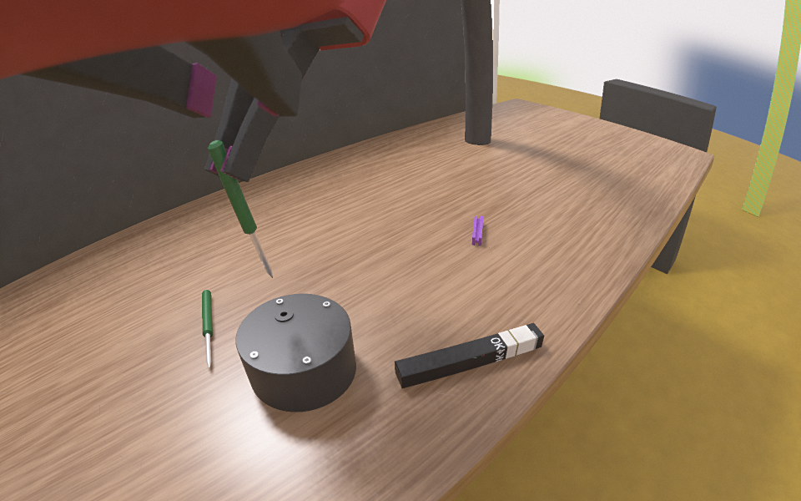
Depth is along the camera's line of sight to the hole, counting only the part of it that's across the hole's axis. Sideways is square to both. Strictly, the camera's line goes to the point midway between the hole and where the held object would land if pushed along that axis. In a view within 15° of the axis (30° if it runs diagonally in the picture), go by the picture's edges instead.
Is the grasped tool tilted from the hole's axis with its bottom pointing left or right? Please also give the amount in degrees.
Right, 10 degrees
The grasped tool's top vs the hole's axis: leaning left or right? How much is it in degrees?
Left, 10 degrees
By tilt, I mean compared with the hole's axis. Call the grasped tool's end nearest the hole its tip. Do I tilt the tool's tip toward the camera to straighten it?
Yes.
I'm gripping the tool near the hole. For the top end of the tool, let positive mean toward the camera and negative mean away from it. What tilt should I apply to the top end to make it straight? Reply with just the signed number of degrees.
-2
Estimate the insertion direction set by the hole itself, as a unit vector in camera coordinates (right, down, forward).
[0.03, 0.84, 0.54]
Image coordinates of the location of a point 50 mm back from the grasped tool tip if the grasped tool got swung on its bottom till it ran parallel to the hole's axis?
[258, 214]
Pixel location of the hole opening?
[283, 314]
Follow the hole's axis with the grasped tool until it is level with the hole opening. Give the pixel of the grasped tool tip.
[281, 313]
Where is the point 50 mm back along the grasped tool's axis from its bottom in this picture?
[245, 219]
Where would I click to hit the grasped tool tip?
[272, 277]
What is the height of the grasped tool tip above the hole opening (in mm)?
33 mm
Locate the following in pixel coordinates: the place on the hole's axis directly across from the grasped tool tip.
[275, 278]
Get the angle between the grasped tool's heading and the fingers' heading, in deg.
51 degrees
